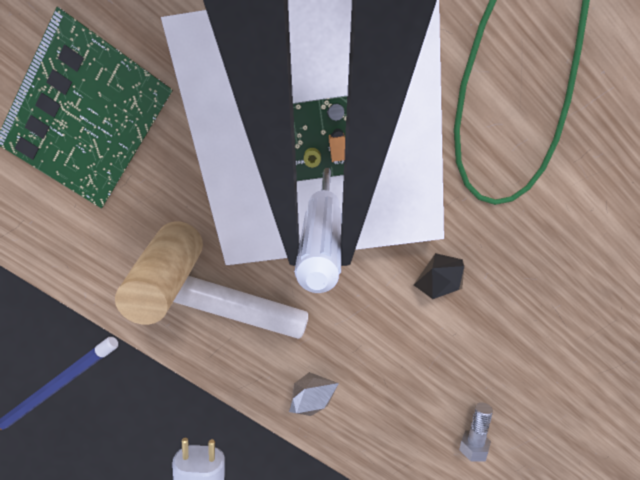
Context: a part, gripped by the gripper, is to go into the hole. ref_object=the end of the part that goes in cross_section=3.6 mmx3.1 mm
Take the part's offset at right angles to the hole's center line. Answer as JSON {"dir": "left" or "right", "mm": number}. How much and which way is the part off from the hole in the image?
{"dir": "right", "mm": 7.1}
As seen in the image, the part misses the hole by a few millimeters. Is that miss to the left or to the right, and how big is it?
To the right, 7.1 mm
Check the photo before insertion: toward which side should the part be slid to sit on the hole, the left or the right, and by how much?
The left, 7.1 mm
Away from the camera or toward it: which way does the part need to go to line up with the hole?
toward
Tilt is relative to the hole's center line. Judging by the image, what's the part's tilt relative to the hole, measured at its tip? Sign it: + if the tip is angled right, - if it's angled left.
2°
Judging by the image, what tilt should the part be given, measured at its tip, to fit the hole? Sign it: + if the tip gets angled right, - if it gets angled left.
-2°
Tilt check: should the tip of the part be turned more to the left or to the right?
left
